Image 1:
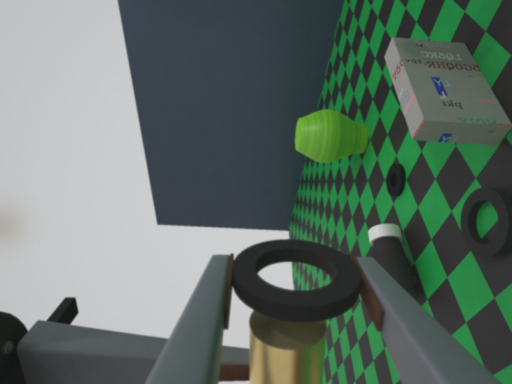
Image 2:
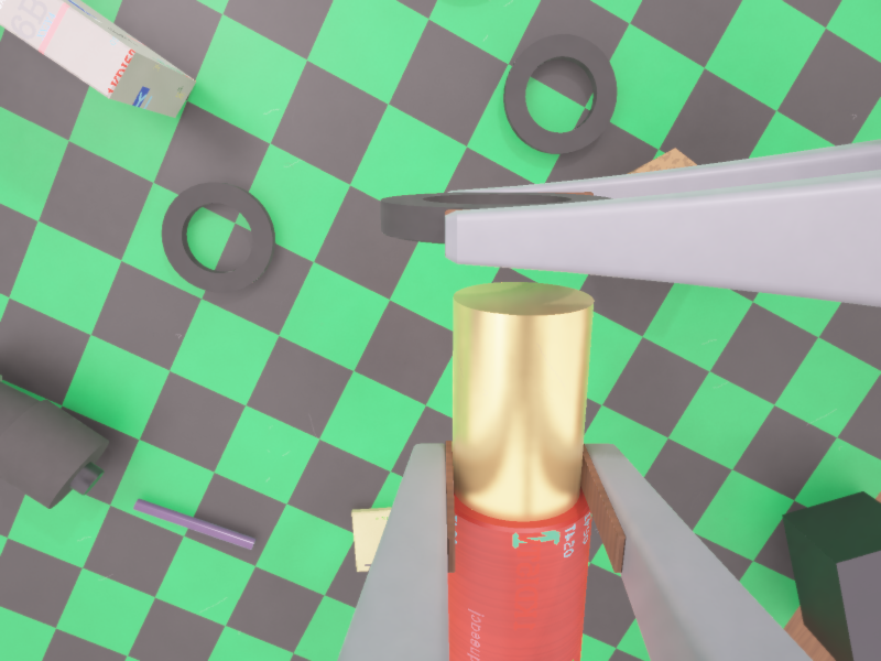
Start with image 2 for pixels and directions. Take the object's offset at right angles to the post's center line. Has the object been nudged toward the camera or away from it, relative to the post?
Away from it
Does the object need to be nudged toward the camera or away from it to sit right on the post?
Toward it
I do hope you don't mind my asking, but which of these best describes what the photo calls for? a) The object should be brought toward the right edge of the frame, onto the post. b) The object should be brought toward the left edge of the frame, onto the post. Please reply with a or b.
a
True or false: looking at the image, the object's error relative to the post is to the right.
False
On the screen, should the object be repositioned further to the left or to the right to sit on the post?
It should be repositioned further to the right.
